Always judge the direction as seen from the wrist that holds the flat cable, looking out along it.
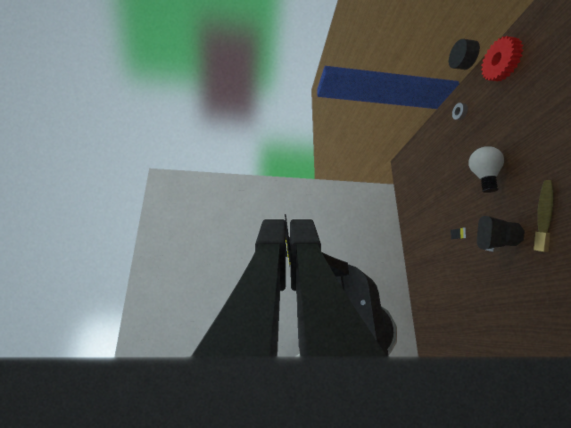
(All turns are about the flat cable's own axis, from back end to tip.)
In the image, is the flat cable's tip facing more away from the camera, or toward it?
Away
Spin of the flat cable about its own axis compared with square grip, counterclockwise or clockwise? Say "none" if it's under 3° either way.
Counterclockwise
